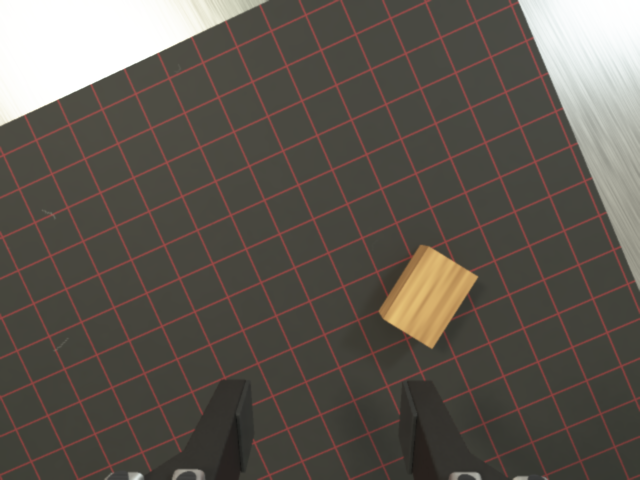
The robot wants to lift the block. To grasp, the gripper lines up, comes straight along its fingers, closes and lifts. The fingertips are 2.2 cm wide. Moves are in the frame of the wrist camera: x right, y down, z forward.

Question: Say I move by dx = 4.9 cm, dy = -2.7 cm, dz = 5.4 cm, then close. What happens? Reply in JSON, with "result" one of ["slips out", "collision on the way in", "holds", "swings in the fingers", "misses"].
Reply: {"result": "holds"}

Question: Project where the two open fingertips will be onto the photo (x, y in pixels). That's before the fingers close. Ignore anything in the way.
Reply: (375, 297) and (476, 297)
